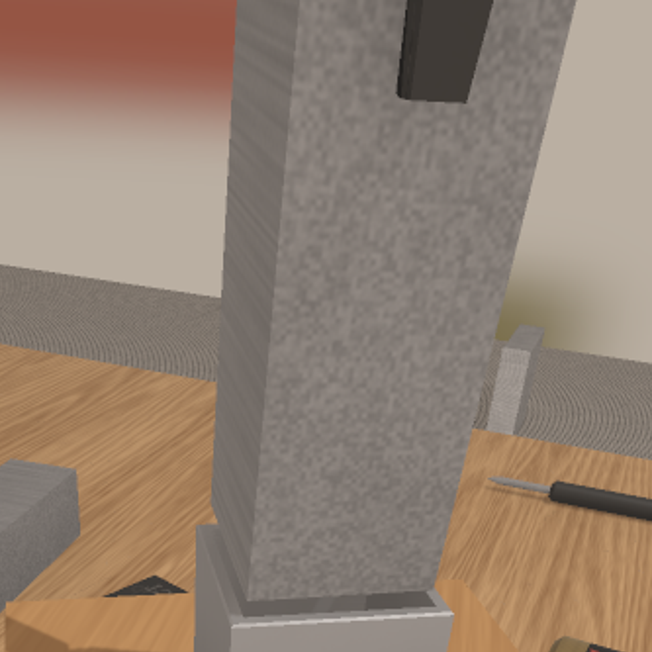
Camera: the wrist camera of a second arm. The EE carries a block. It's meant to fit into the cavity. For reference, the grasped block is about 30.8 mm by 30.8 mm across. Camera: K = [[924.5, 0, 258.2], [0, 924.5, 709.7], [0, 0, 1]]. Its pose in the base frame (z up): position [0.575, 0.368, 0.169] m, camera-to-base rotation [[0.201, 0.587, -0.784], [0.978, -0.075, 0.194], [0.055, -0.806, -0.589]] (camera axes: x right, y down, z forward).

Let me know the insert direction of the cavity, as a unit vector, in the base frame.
[0.00, 0.00, -1.00]
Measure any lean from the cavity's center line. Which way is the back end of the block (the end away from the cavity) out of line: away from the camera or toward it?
Toward it
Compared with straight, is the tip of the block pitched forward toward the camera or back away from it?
The tip is pitched back away from the camera.
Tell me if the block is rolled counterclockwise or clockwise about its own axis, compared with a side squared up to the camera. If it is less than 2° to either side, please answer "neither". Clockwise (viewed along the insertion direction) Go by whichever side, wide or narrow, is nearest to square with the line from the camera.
counterclockwise
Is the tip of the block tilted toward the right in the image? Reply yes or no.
no
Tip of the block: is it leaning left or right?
Left.
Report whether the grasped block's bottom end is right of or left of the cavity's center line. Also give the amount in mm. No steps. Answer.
left, 0.4 mm
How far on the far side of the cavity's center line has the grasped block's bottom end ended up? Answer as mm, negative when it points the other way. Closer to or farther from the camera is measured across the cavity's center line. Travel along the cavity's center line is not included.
-0.2
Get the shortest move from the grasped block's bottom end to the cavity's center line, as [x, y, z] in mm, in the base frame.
[0.0, 0.5, 0.0]
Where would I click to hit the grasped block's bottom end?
(316, 546)
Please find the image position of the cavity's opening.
(316, 565)
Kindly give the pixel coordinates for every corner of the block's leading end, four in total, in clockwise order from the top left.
(210, 505), (373, 499), (432, 591), (246, 602)
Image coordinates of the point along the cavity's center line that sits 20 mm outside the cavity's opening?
(328, 452)
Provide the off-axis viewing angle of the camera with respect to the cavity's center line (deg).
63.1°
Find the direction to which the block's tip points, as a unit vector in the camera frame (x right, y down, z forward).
[-0.08, 0.75, 0.65]
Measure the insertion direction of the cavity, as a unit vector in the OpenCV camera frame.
[-0.06, 0.81, 0.59]
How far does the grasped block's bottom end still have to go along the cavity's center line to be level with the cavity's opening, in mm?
3.6 mm
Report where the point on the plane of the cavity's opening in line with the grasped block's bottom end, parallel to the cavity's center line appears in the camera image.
(314, 565)
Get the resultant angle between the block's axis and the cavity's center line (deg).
4.8°
